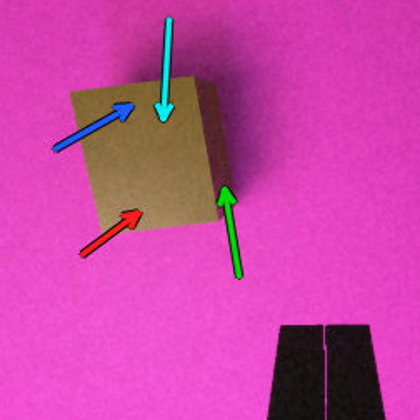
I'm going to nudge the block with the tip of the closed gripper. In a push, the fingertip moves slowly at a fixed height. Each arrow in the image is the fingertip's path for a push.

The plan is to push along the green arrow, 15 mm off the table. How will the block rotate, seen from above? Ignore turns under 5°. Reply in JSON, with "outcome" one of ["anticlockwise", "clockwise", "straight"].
{"outcome": "anticlockwise"}

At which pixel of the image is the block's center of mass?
(162, 155)

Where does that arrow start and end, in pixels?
From (239, 276) to (224, 189)
